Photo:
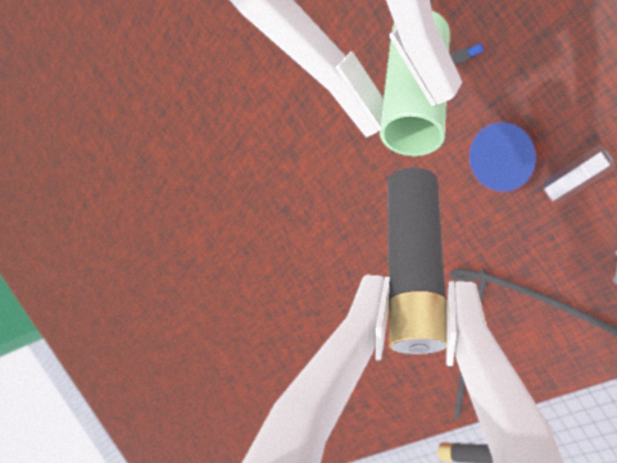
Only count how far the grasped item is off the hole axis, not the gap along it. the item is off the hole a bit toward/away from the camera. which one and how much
away, 10.9 mm
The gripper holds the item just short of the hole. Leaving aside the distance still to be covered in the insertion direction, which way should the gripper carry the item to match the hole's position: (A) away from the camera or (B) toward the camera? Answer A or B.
B
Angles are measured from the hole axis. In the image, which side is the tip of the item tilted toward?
Left
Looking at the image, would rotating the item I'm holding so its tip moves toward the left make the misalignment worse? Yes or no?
Yes
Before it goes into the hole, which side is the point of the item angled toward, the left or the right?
It's angled toward the left.
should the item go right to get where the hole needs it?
no
